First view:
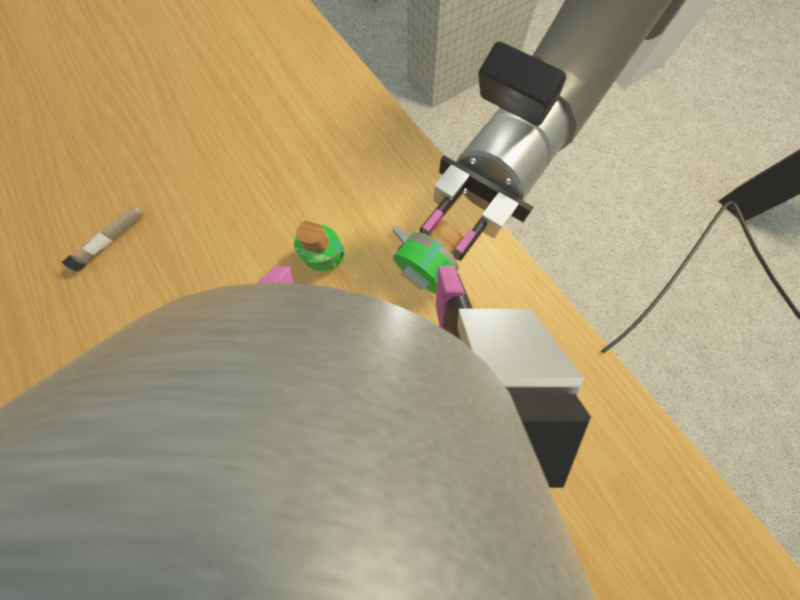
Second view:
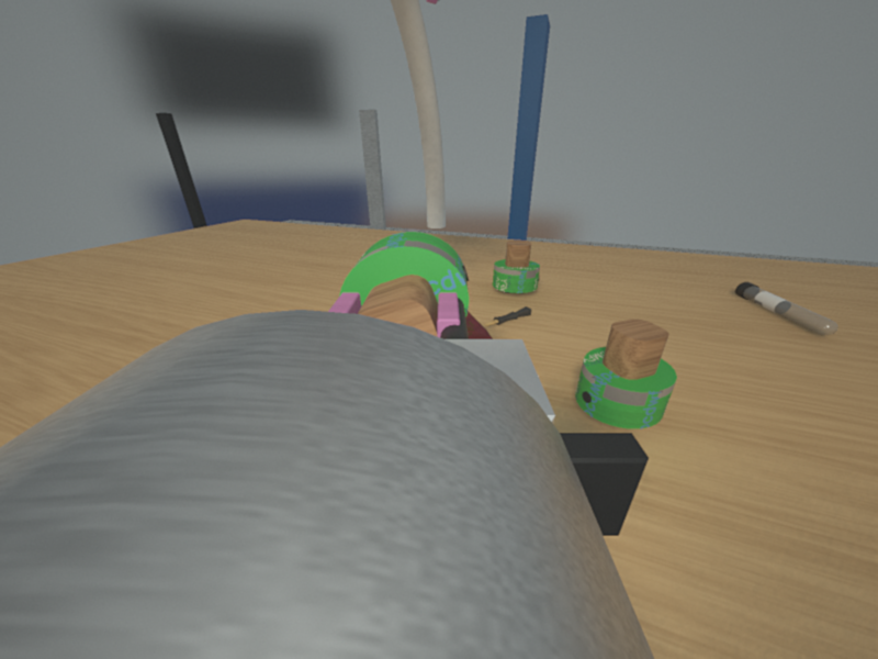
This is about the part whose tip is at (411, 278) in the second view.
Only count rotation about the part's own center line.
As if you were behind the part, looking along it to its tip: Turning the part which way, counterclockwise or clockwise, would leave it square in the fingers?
clockwise
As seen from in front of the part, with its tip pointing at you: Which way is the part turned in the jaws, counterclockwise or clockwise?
clockwise
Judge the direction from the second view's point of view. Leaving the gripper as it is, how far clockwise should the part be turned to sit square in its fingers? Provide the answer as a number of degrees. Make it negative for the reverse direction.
19
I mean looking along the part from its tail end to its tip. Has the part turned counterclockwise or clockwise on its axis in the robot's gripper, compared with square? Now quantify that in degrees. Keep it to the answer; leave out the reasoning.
19° counterclockwise
